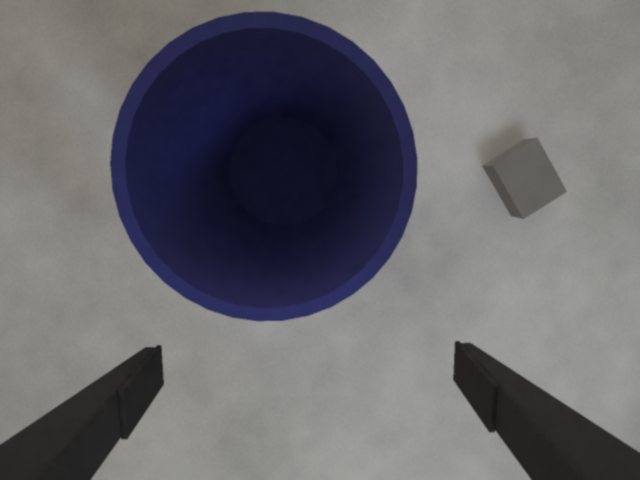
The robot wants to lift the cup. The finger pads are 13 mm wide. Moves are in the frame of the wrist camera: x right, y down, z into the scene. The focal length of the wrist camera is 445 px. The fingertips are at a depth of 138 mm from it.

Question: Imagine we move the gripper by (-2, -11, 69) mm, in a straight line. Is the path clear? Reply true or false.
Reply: false

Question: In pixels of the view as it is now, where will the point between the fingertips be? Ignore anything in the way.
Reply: (309, 298)

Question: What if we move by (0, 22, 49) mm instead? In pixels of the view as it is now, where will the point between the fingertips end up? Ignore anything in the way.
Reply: (312, 383)

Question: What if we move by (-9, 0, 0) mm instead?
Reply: (279, 362)
